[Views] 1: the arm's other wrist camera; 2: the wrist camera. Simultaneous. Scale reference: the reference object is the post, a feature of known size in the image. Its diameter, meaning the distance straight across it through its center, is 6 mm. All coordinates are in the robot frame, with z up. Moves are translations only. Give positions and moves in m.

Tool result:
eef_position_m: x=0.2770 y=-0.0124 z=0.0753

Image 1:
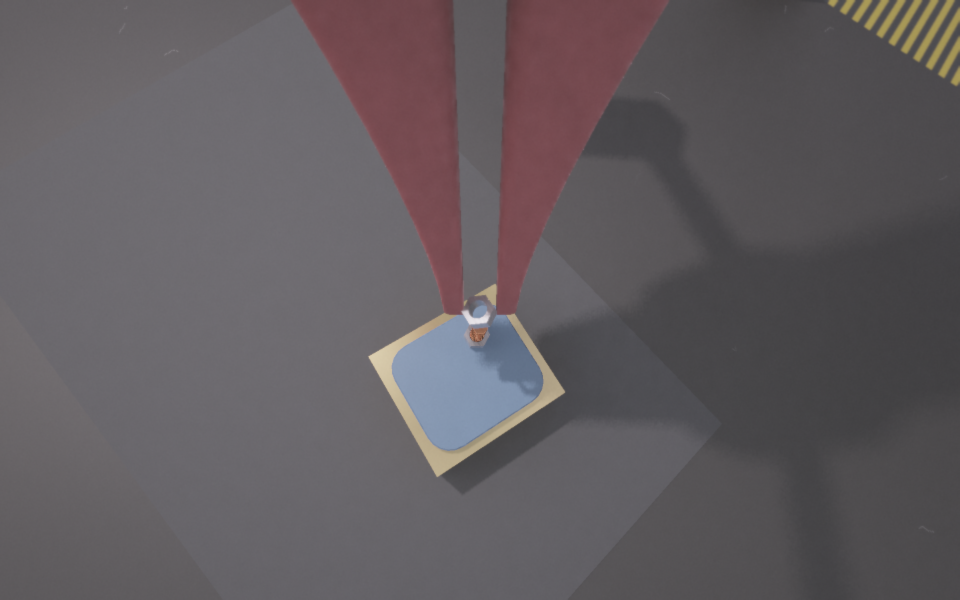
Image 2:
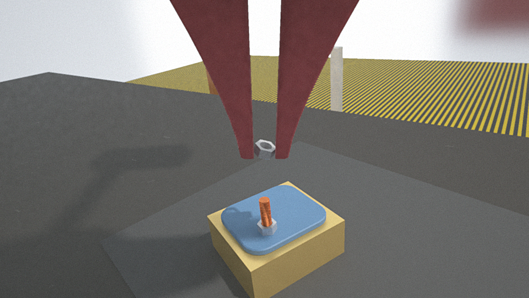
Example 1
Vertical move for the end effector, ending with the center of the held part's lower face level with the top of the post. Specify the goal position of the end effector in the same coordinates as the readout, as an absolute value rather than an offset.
x=0.2770 y=-0.0124 z=0.0486
